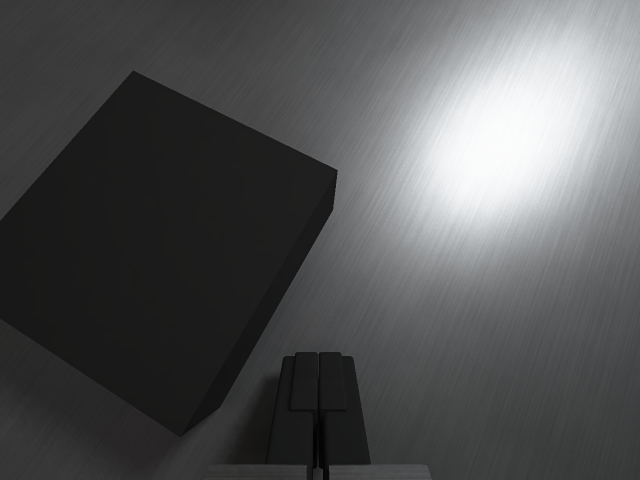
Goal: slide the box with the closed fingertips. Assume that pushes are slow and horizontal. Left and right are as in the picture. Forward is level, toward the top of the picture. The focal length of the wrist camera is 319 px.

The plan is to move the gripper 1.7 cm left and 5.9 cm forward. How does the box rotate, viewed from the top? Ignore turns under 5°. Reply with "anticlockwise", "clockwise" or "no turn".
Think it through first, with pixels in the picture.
The push goes from (318, 378) to (276, 218).
In the picture, it goes mostly up.
The center of mass is at (176, 239). Projected to the push's height, it's at (189, 247).
The push's line passes right of the center of mass.
Pushing up, right of the center of mass, turns it counterclockwise.
Answer: anticlockwise
